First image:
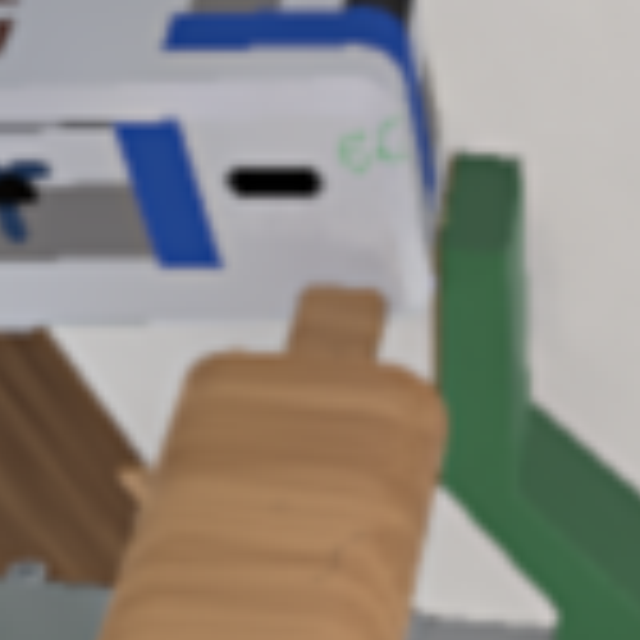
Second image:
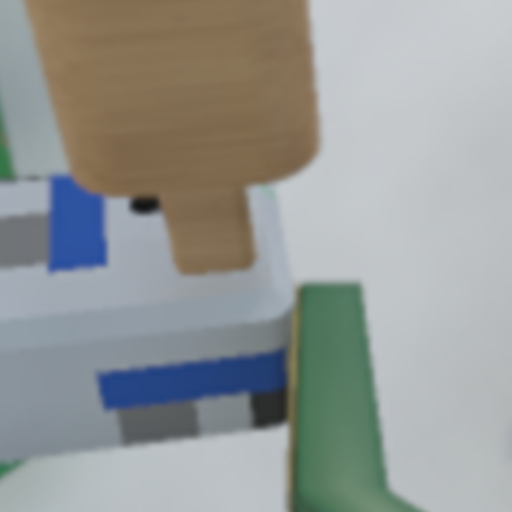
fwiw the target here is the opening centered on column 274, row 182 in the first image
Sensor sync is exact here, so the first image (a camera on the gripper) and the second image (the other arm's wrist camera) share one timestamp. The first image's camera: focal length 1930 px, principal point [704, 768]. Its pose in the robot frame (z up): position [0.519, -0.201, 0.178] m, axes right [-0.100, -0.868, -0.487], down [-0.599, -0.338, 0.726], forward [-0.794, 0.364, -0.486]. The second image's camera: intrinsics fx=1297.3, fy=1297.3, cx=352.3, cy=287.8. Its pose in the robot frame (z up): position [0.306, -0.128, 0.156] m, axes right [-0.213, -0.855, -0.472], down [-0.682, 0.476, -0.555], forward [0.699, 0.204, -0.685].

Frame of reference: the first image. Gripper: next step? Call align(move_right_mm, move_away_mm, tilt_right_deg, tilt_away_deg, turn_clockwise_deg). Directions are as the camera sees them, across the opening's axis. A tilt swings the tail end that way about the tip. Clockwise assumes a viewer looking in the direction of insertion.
align(-8.4, -9.9, 3, -1, -5)
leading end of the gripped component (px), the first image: [345, 299]
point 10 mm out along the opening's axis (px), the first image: [257, 252]
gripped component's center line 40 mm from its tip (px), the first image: [261, 616]
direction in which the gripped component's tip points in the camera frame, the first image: [0.06, -0.80, 0.60]
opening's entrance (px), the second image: [169, 201]
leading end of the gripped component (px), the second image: [216, 263]
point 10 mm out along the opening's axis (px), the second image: [159, 129]
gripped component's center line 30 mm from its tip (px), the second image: [171, 13]
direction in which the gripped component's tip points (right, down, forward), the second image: [0.05, 0.71, 0.71]
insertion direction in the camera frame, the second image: [0.00, 0.72, 0.70]
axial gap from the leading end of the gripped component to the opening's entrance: 1.5 mm
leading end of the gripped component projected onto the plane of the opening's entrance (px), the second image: [217, 273]
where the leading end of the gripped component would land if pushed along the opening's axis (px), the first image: [347, 289]
